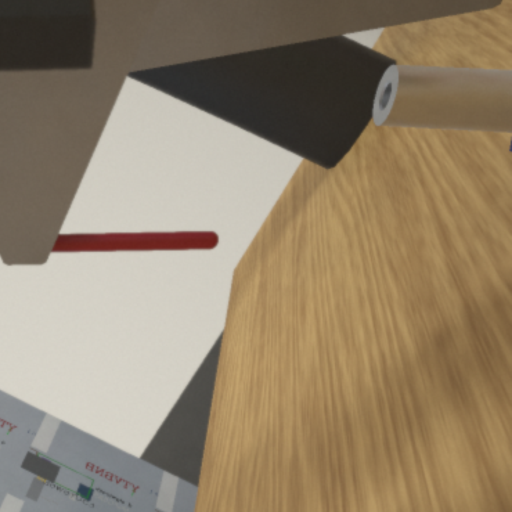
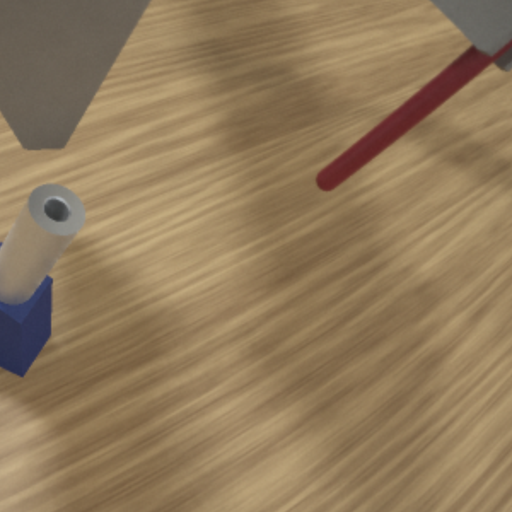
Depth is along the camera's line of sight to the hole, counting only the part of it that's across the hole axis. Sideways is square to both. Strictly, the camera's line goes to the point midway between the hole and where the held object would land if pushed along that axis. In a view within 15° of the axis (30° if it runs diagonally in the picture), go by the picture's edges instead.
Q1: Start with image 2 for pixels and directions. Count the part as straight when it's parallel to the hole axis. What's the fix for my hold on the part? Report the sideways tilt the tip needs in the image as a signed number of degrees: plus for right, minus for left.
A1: 5°
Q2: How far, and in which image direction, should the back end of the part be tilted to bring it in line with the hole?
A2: 5° to the left
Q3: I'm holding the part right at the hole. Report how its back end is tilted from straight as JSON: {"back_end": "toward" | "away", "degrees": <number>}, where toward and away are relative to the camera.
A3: {"back_end": "away", "degrees": 4}
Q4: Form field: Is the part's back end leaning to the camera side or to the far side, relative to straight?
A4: The back end leans 4° to the far side.
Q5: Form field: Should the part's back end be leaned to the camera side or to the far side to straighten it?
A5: The back end should be leaned 4° to the camera side.
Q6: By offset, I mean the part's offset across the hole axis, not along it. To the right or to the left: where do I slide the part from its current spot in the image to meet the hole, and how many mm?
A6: To the left, 37 mm
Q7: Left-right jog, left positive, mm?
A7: 37 mm
